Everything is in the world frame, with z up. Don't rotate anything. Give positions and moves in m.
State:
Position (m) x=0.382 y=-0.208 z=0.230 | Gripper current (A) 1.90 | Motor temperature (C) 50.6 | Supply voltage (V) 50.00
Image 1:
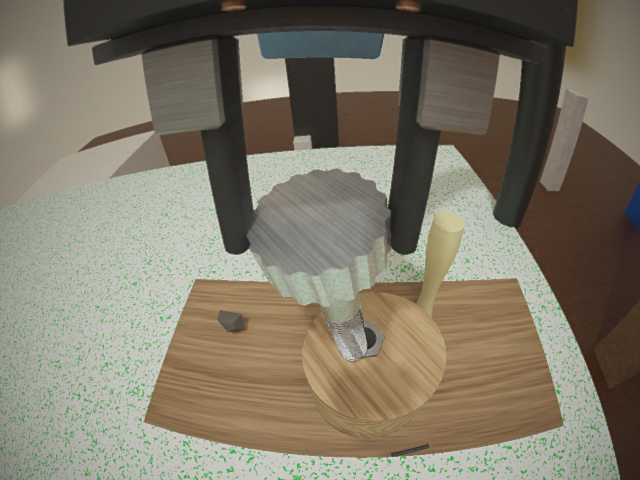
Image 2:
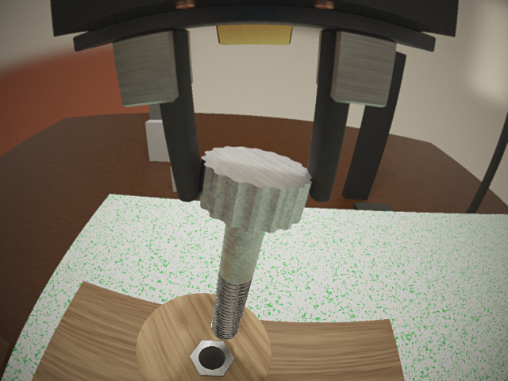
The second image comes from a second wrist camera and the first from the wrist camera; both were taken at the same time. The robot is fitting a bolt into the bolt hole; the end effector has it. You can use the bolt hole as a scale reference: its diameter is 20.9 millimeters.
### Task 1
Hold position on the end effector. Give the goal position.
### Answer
x=0.382 y=-0.208 z=0.230
